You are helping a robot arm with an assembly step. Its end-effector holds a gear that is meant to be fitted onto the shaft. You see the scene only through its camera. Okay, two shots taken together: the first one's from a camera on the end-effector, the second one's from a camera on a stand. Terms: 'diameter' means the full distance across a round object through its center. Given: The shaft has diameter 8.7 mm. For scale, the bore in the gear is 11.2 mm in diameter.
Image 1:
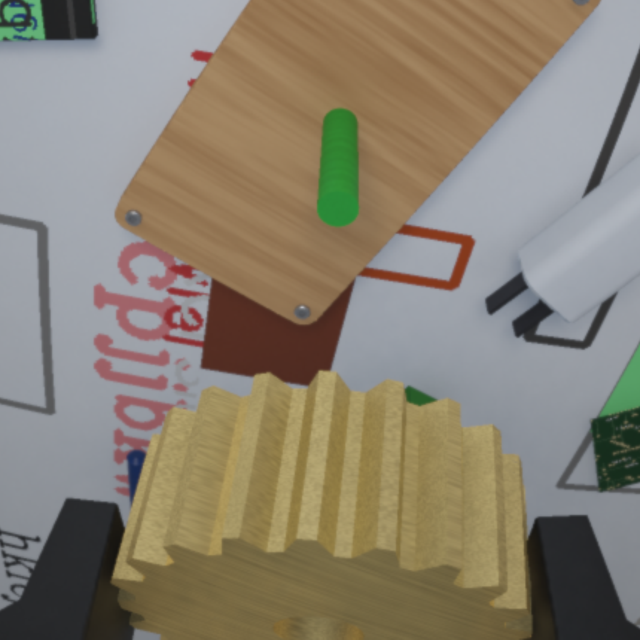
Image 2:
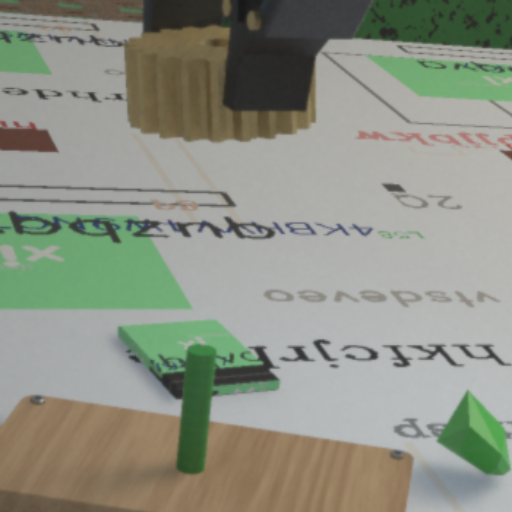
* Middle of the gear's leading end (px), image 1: (334, 489)
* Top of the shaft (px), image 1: (337, 209)
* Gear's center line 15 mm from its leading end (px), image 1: (323, 587)
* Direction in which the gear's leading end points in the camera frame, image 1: [0.10, -0.62, 0.78]
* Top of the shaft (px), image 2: (201, 349)
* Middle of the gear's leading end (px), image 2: (223, 119)
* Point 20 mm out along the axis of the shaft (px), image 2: (208, 286)
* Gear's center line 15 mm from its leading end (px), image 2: (221, 66)
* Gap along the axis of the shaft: 70.0 mm
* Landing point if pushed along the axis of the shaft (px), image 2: (200, 350)
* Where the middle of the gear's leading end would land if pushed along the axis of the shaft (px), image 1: (341, 212)

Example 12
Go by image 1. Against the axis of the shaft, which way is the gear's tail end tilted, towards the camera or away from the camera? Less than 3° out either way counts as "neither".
Away

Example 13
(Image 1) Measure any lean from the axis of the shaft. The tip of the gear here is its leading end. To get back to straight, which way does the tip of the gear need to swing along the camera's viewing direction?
Away from the camera

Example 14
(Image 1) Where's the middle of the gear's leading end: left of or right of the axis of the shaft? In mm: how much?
0.7 mm right

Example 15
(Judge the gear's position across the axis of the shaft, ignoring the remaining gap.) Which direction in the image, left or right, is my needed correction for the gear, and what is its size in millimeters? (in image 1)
Left, 0.7 mm

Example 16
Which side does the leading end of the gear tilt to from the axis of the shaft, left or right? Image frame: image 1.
Right

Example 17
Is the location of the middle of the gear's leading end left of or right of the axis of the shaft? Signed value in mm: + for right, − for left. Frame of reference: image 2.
-0.3

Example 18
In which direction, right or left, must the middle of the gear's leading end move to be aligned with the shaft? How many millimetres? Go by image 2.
0.3 mm right
